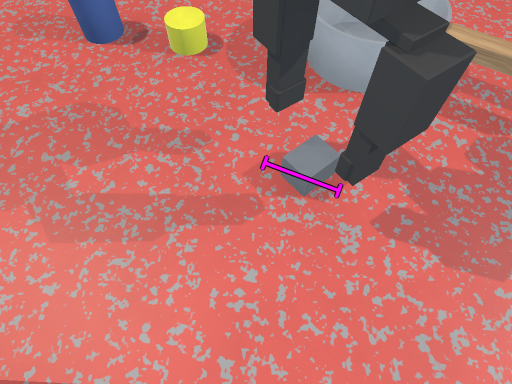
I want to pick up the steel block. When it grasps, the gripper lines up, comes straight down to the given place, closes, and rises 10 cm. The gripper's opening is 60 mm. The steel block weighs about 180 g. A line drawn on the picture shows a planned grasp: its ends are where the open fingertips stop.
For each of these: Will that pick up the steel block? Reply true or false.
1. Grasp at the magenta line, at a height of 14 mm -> true
